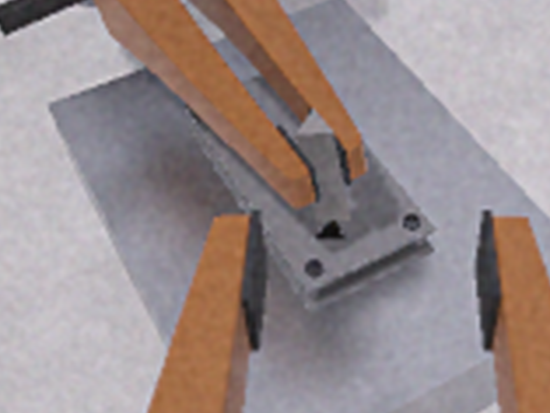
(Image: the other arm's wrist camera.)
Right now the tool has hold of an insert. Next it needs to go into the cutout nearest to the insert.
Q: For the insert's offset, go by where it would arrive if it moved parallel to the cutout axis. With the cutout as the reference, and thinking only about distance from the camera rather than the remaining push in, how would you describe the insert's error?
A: Closer to the camera than the target

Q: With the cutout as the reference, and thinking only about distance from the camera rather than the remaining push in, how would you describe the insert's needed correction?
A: Further from the camera

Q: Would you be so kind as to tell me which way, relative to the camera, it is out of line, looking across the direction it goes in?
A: Toward the camera

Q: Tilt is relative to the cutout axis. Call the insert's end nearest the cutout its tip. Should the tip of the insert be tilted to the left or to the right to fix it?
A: The tip should be tilted to the left.

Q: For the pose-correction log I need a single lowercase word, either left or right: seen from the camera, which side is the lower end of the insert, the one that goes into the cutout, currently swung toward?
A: right
